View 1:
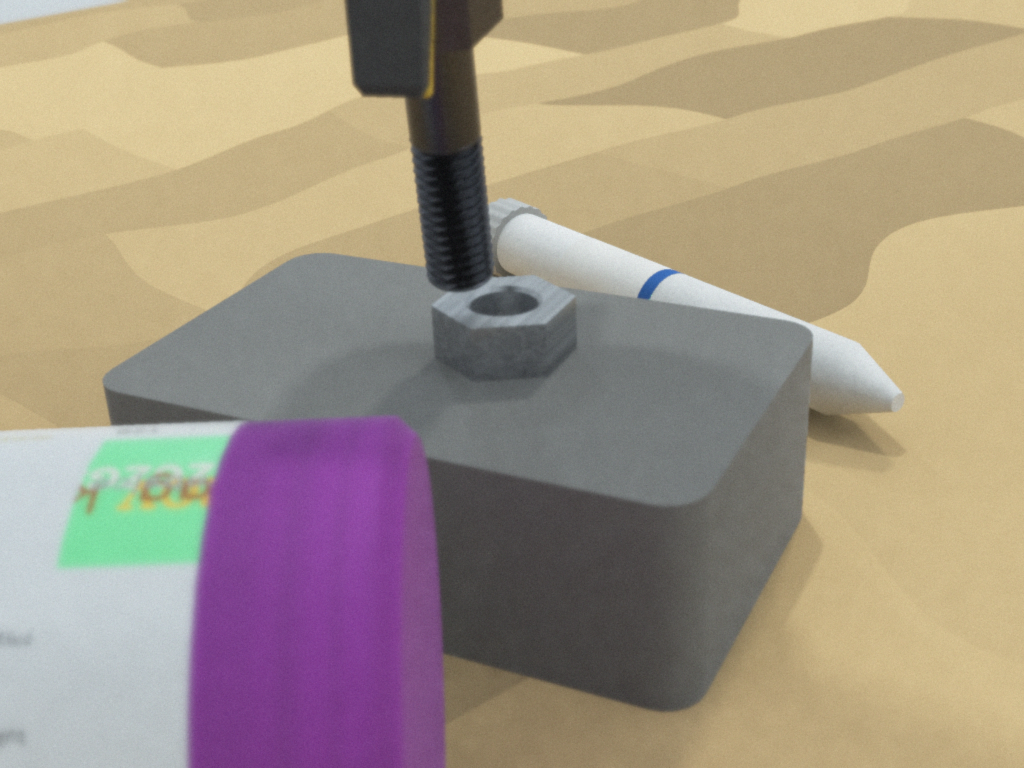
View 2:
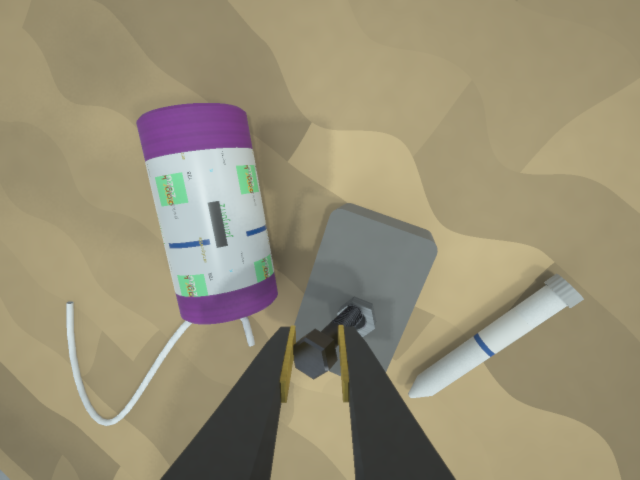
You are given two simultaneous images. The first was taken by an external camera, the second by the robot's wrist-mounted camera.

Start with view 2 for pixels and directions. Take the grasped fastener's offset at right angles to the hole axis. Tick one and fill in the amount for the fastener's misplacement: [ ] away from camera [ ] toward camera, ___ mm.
Toward camera, 6 mm
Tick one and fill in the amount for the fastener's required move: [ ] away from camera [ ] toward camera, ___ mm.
Away from camera, 6 mm
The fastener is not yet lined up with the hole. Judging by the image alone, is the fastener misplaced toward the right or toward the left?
Toward the left
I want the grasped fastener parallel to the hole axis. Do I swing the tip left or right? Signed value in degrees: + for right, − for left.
-13
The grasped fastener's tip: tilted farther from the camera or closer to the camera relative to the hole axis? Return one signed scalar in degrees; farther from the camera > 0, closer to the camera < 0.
-4
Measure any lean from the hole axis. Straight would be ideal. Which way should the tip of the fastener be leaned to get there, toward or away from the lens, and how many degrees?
Away from the lens, 4°
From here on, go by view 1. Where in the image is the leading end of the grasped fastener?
[460, 274]
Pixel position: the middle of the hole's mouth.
[503, 300]
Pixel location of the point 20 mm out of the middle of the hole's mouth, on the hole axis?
[497, 169]
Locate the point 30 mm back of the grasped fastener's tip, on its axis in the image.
[440, 88]
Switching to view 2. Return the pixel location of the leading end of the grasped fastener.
[354, 313]
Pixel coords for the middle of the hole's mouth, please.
[355, 320]
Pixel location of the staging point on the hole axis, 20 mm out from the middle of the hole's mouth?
[350, 338]
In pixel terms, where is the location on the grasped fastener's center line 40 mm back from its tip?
[318, 349]
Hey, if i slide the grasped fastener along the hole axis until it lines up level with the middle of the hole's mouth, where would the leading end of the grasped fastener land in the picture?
[355, 310]
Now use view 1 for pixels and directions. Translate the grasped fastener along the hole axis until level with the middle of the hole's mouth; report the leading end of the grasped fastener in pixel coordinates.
[462, 301]
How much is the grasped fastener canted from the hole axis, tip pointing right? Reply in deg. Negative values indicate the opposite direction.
2
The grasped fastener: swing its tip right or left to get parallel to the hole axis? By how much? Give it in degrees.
left, 2°
